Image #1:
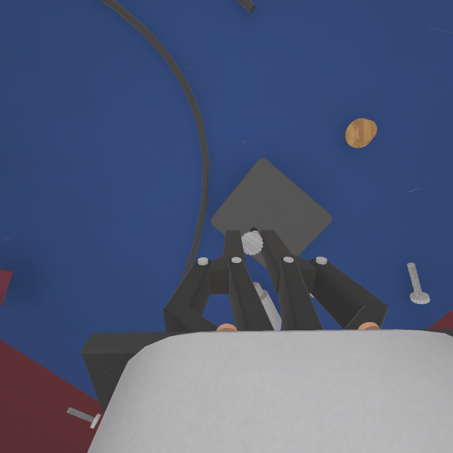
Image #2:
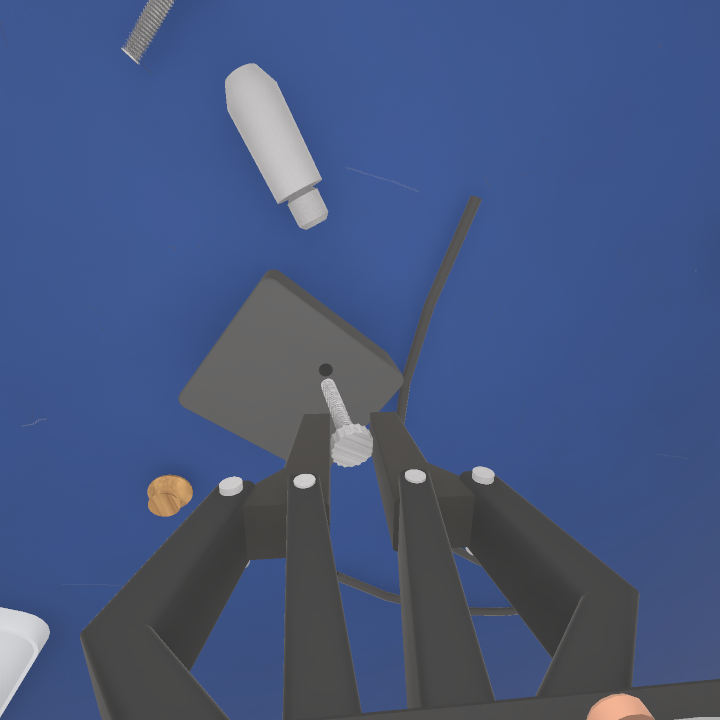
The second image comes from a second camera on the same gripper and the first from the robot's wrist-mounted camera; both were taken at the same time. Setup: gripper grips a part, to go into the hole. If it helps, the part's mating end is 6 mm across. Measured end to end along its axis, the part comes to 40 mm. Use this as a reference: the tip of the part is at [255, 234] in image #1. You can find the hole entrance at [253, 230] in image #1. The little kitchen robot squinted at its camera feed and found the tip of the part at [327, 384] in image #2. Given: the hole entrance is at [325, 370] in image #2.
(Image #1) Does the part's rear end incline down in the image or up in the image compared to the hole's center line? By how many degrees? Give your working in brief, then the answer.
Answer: Tip at [255, 234]
30 mm back along its center line: [252, 240]
If it were straight, that would be at [258, 245]
The difference has a component of 4.7 px up in the image
At about 1.46 px/mm, that's 4.7 / 1.46 = 3.2 mm
Its rear end leans asin(3.2 / 30) = 6° that way, so its tip points down in the image
=> Up, 6°
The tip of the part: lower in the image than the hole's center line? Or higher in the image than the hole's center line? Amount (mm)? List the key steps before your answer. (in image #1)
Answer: Tip at [255, 234], hole at [253, 230]
Gap along the axis ≈ 13.5 mm
Pushed straight in, it lands at [254, 230]
Its miss has a component of 0.8 px up in the image
Scale that way ≈ 1.13 px/mm
Offset = 0.8 / 1.13 = 0.7 mm
=> Higher, 0.7 mm
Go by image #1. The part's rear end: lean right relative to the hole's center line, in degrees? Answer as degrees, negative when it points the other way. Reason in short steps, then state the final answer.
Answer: Tip at [255, 234]
30 mm back along its center line: [252, 240]
If it were straight, that would be at [258, 245]
The difference has a component of 5.8 px left
At about 1.53 px/mm, that's 5.8 / 1.53 = 3.8 mm
Its rear end leans asin(3.8 / 30) = 7° that way, so its tip points right
=> -7
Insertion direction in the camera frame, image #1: [0.07, -0.23, 0.97]
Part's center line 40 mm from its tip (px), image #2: [353, 449]
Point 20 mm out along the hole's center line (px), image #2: [329, 389]
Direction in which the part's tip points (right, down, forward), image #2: [-0.28, -0.47, 0.84]
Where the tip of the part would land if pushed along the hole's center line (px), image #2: [325, 371]
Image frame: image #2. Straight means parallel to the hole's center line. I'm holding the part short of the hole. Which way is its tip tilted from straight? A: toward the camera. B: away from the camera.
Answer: A
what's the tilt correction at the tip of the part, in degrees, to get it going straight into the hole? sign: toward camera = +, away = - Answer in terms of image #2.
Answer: -7°
